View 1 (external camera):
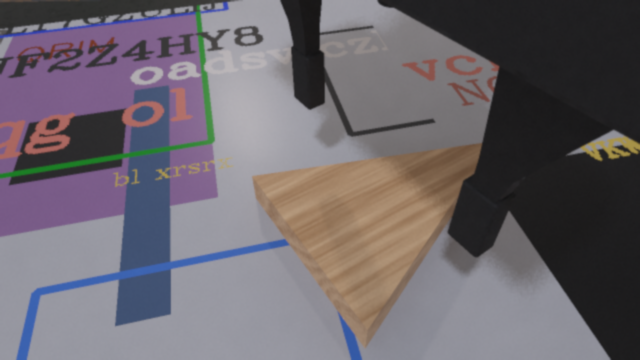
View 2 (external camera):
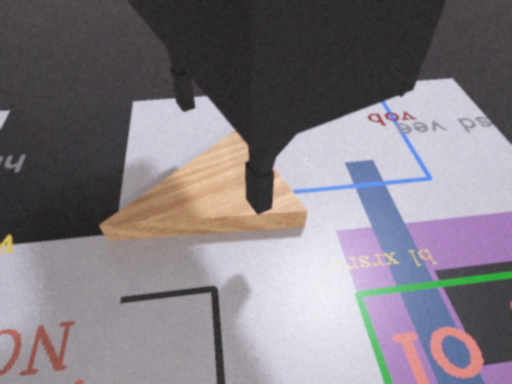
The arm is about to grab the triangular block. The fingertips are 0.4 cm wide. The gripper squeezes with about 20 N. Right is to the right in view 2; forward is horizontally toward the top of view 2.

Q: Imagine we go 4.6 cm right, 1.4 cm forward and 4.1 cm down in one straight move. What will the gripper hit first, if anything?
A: The triangular block
